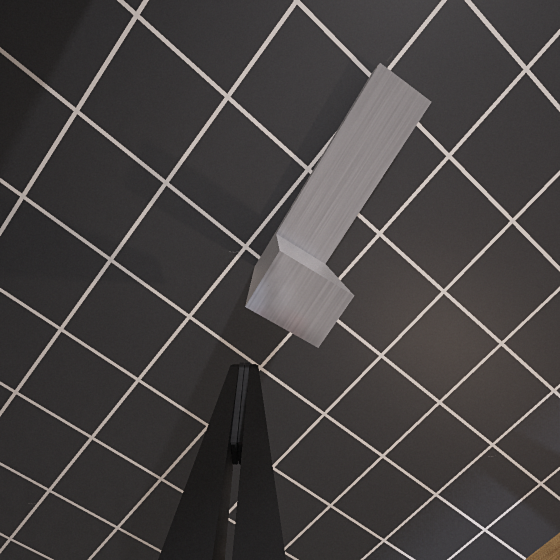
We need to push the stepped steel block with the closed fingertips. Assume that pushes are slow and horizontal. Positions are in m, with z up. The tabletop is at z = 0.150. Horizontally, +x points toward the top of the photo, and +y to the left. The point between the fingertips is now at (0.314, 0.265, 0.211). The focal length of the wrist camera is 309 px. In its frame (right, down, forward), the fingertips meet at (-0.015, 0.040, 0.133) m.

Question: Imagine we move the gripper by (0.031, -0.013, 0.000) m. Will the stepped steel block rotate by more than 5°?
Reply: No
